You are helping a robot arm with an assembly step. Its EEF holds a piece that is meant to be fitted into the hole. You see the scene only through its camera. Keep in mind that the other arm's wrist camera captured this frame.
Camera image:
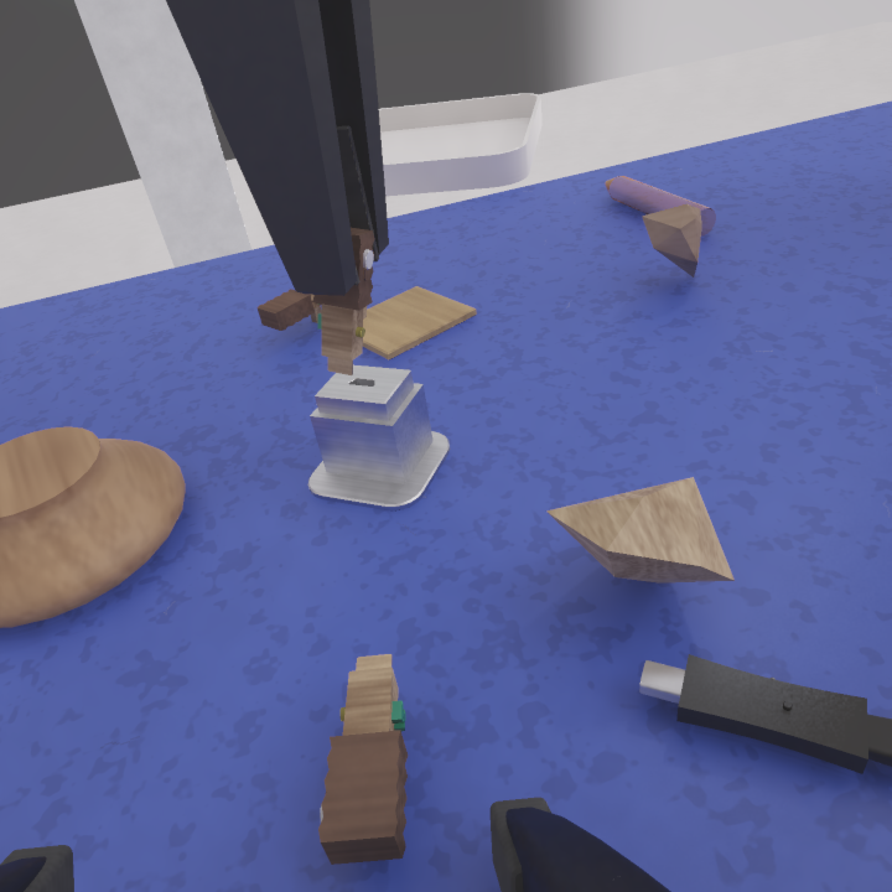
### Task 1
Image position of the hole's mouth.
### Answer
(363, 382)

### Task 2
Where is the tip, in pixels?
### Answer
(341, 371)

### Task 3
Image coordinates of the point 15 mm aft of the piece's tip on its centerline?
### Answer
(342, 317)

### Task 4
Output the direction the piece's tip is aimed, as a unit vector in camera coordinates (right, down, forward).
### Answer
[-0.08, 0.89, 0.45]

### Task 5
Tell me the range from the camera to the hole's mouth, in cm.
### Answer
20.2 cm

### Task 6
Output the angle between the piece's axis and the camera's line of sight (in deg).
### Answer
68 degrees

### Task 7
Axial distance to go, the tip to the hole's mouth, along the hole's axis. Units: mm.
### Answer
8.2 mm

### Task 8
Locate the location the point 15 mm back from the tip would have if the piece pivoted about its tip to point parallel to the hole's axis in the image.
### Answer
(329, 321)

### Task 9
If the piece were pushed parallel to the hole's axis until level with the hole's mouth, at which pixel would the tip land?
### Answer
(348, 397)

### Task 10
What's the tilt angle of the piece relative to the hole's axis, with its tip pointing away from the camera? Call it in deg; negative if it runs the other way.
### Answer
-6

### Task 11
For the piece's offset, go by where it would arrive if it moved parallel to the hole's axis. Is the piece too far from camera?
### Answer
No

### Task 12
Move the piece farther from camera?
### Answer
Yes

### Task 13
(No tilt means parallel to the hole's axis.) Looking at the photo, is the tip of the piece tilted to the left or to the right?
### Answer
To the left.

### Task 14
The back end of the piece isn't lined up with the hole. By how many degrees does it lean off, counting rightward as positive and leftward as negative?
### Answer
+14°

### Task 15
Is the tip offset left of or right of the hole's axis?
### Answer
Left

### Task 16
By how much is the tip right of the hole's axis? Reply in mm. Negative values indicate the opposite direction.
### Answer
-4.9
